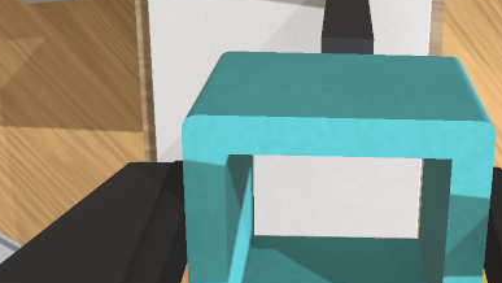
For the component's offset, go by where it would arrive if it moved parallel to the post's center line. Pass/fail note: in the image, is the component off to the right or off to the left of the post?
Off to the left
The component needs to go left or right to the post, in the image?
Right
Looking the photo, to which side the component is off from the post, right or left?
Left
